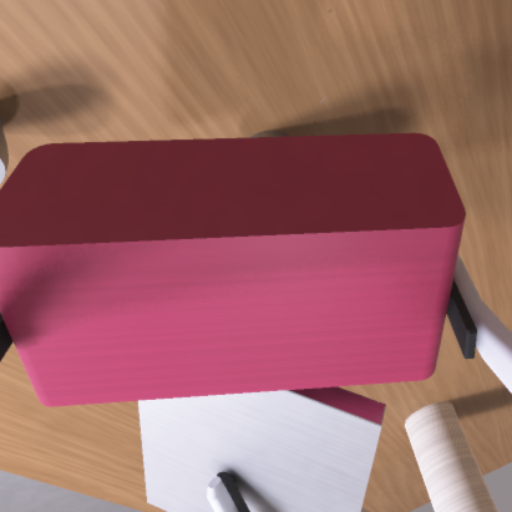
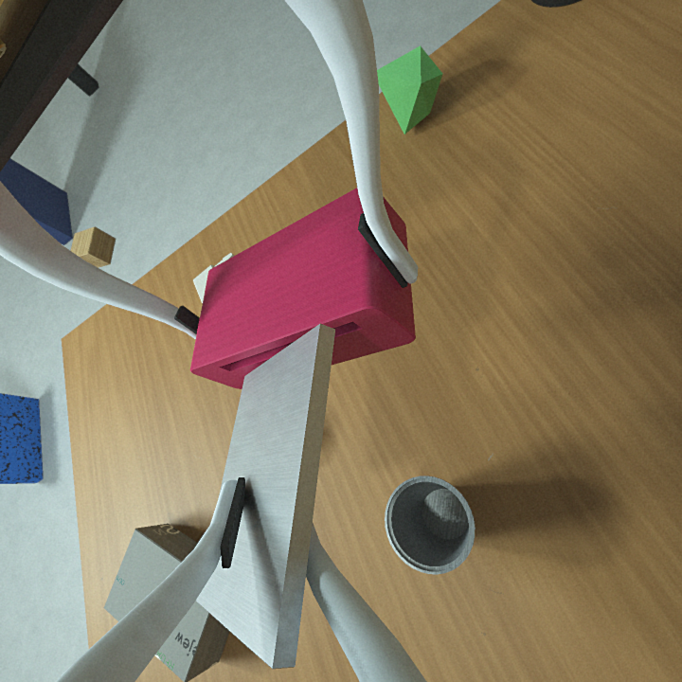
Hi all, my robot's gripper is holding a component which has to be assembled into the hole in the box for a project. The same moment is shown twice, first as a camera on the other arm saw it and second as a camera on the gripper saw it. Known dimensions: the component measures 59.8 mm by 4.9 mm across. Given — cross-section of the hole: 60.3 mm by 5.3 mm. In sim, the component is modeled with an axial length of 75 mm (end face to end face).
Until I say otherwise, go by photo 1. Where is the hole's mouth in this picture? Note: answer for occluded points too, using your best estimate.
(254, 360)
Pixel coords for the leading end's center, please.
(254, 366)
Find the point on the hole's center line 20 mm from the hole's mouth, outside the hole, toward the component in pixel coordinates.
(258, 410)
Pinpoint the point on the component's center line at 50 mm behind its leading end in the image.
(246, 487)
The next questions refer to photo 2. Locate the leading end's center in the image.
(282, 356)
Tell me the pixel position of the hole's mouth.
(283, 349)
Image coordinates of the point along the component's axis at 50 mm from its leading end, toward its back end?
(253, 520)
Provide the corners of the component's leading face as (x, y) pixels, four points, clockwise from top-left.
(244, 375), (320, 322), (335, 328), (256, 378)
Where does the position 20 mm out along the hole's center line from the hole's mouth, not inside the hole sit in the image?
(278, 408)
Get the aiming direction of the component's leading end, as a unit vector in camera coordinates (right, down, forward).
[0.10, -0.90, 0.42]
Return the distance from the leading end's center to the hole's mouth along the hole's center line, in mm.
2.3 mm
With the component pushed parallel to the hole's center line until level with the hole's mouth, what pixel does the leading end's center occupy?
(282, 350)
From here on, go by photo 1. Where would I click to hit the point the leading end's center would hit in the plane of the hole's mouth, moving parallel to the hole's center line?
(254, 360)
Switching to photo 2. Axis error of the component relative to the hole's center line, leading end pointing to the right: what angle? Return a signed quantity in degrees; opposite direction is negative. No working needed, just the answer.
5
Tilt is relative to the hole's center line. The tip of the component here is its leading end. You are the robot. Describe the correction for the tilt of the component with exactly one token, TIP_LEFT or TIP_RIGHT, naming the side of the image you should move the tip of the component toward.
TIP_LEFT
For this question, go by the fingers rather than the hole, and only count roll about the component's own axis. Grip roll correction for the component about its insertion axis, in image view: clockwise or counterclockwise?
counterclockwise
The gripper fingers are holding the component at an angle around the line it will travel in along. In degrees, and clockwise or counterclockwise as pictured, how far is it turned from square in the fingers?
28 degrees, clockwise
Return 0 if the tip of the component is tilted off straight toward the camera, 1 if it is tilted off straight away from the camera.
0
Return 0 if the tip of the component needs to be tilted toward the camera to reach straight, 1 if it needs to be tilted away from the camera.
1
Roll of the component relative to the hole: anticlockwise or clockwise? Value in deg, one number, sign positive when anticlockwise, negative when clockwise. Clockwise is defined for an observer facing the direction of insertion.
21
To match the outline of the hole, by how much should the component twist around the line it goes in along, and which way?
Clockwise, 21°.
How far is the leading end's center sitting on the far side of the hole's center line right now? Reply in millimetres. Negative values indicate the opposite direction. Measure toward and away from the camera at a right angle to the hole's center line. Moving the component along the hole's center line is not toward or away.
0.1
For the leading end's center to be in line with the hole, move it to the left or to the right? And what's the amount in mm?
Right, 0.1 mm
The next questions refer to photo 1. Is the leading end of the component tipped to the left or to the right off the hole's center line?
Right
